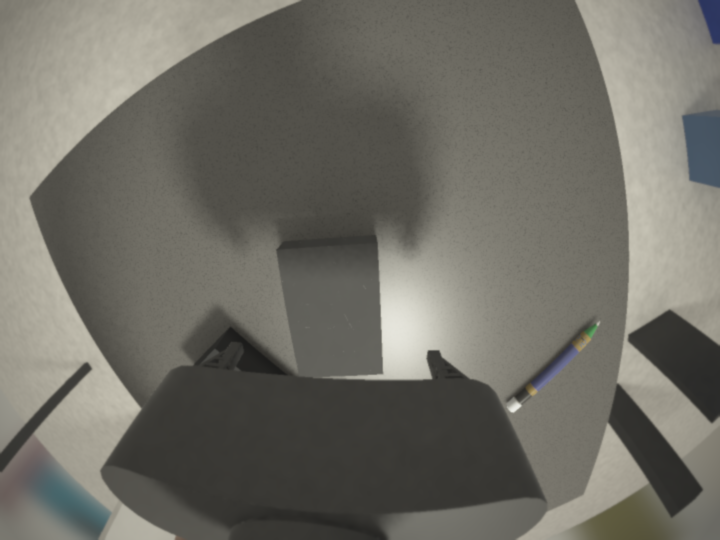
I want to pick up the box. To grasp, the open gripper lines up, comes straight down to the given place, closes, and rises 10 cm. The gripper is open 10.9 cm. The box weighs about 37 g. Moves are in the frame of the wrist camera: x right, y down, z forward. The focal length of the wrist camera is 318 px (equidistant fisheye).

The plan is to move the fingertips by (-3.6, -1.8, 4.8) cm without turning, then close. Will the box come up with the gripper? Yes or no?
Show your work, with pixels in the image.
Open fingertips: (221, 307) and (364, 314)
Their height above the table: 1.5 cm
Way in: a finger hits the box at (374, 321).
Answer: No
